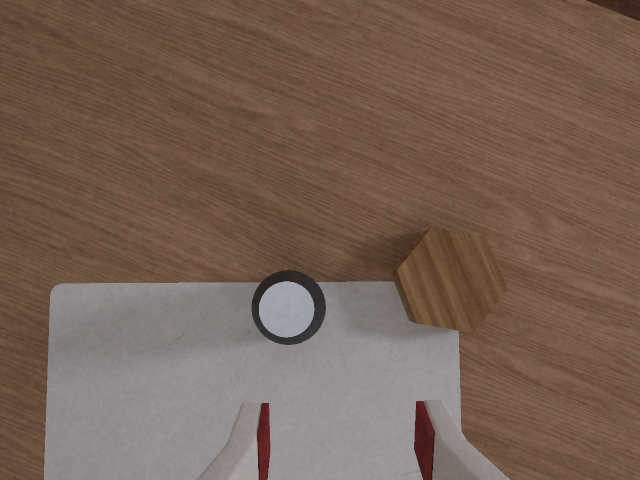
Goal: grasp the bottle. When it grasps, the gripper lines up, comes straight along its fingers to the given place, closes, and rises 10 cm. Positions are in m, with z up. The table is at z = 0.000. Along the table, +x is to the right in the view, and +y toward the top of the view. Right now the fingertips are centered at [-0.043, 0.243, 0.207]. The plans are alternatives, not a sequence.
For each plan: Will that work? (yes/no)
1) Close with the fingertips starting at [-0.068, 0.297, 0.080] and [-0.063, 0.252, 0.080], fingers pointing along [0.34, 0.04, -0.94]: yes
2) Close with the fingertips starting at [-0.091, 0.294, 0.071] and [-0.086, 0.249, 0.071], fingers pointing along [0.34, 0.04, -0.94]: no
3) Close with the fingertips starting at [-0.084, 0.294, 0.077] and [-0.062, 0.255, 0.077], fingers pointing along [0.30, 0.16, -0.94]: yes
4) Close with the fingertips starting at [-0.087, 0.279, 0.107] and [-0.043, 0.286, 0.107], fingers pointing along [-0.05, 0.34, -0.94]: no
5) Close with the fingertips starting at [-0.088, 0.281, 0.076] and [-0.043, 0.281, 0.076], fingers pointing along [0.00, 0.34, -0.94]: yes
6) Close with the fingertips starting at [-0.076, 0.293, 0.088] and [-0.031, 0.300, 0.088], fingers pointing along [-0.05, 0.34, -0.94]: no
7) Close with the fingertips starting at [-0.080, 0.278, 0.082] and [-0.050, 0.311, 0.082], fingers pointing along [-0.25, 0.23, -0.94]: no
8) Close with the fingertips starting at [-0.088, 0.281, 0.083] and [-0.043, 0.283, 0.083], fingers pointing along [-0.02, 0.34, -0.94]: yes
